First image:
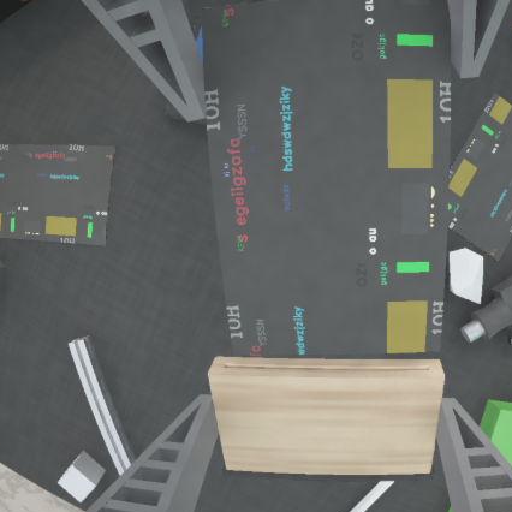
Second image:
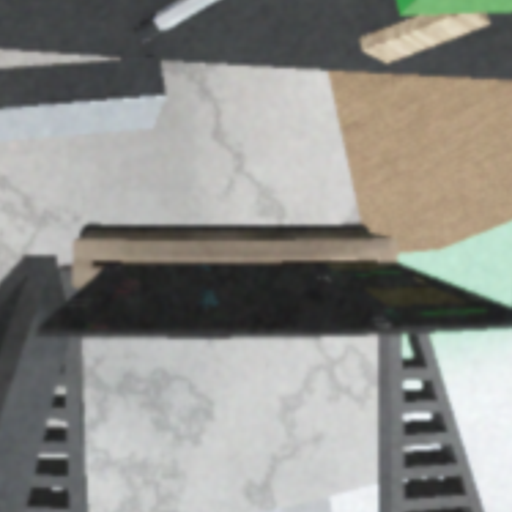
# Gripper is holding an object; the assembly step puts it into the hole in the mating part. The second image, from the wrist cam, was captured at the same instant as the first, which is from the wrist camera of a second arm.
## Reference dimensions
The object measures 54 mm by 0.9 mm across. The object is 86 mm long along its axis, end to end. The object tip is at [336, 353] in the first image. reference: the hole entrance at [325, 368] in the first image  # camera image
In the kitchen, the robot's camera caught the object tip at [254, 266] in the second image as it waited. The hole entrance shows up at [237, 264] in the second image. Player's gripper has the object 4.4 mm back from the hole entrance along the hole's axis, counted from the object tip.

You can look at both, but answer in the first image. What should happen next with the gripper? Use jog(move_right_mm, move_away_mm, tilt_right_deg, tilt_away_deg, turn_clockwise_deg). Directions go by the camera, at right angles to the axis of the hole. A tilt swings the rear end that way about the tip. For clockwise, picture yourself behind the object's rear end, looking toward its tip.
jog(-2.8, 0.1, 2, 0, 0)
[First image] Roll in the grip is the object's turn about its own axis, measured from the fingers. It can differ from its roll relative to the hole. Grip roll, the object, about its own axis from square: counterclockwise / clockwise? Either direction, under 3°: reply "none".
none
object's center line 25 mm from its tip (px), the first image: [332, 262]
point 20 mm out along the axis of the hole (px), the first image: [324, 298]
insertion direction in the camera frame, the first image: [-0.01, 0.92, 0.40]
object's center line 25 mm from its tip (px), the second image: [262, 279]
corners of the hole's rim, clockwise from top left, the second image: [99, 260], [373, 259], [373, 265], [99, 267]
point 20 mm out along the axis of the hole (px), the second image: [245, 273]
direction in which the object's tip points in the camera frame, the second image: [-0.13, 0.17, 0.98]
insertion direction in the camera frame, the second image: [-0.16, 0.17, 0.97]
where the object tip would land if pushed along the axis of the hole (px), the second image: [252, 264]
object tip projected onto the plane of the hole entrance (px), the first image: [336, 368]
